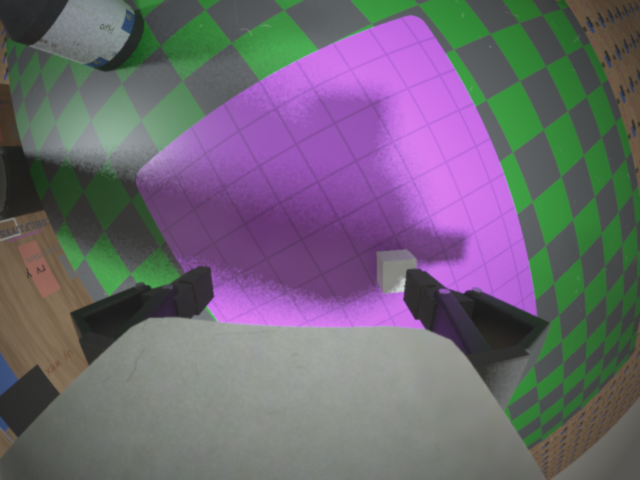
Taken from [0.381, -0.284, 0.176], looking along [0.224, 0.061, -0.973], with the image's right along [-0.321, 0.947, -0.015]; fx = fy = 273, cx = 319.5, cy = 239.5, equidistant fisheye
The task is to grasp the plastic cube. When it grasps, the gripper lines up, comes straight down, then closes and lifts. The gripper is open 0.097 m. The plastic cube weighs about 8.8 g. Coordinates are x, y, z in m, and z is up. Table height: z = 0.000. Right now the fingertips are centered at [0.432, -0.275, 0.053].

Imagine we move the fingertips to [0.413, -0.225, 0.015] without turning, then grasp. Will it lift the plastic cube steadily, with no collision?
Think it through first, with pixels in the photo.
Open fingertips: [318, 257] and [462, 256]
Their height above the table: 0.015 m
Way in: clear.
The fingers overlap it by 0.007 m from their tips.
Width at the pads: 0.021 m
Once gripped, the pads press on it head-on.
Weight: about 8.8 g
Center of mass: [395, 270], 0.008 m horizontally from the middle of where it's gripped
The pads can hold that.
Answer: Yes

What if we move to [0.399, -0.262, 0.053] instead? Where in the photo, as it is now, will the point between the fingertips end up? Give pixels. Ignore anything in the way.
[355, 228]

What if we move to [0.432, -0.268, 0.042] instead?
[320, 280]
